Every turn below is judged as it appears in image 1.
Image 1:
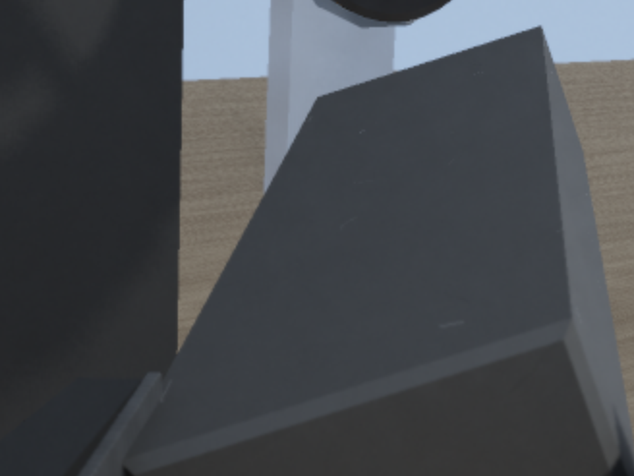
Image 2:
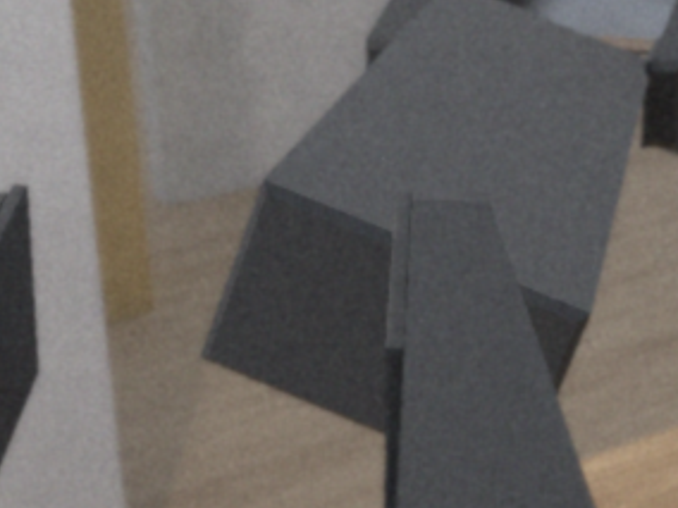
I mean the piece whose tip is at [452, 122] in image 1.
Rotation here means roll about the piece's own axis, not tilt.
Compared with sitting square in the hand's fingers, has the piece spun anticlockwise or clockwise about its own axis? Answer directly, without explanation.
anticlockwise
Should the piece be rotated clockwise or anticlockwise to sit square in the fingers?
clockwise
